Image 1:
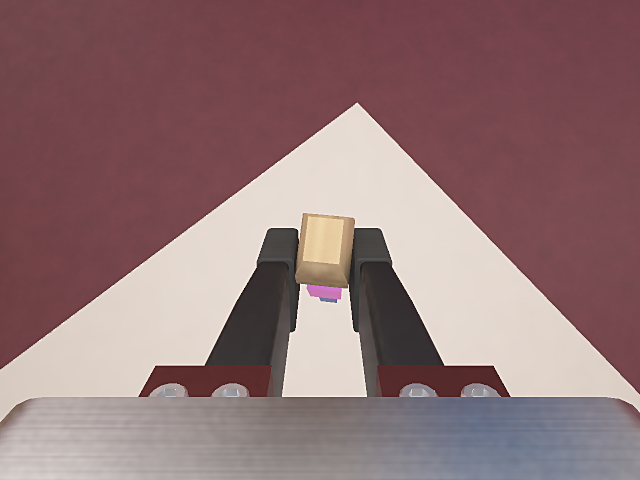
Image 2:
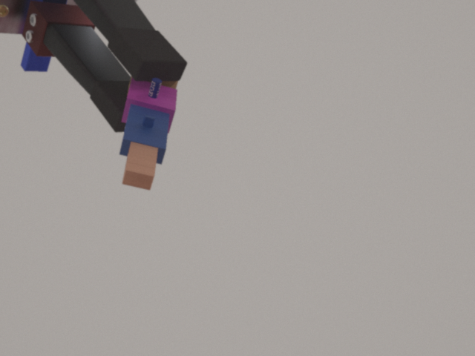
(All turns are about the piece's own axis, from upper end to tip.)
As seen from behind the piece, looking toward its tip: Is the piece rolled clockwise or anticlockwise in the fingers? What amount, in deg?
6 degrees clockwise
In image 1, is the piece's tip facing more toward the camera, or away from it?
away
